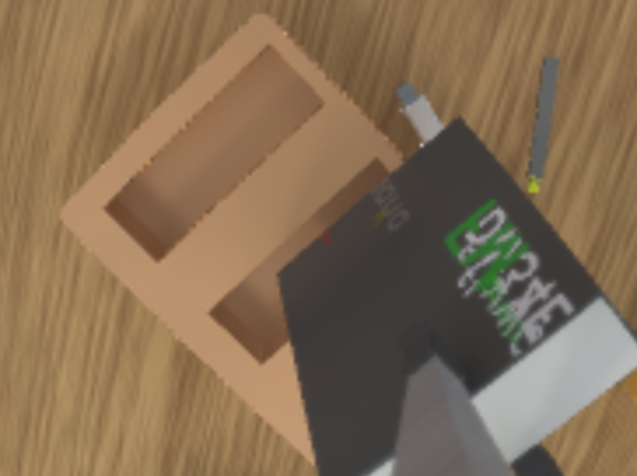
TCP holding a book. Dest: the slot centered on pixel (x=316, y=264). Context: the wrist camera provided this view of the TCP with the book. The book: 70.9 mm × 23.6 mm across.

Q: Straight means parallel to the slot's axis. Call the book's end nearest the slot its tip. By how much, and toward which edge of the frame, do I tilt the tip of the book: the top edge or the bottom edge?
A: 15.1° toward the bottom edge
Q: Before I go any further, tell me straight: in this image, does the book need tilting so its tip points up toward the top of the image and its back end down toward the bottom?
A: No
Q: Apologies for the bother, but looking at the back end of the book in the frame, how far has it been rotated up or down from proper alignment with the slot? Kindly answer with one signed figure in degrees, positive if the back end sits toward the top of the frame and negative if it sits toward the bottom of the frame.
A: -15.1°
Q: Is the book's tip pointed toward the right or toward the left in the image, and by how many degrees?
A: Toward the left, 8.3°
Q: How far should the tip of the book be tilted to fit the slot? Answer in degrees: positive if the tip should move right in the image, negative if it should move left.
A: +8.3°
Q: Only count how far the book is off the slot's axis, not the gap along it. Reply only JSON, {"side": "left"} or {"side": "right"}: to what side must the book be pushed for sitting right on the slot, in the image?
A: {"side": "left"}
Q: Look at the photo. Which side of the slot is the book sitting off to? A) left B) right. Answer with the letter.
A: B
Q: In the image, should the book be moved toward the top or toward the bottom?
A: Bottom
